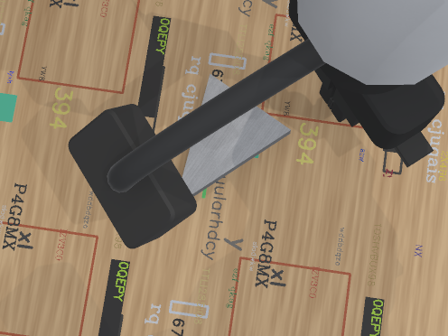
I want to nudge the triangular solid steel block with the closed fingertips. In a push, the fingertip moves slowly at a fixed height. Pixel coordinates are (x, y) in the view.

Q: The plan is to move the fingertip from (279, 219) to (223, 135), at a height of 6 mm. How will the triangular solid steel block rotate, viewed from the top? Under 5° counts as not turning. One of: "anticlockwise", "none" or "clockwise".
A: none
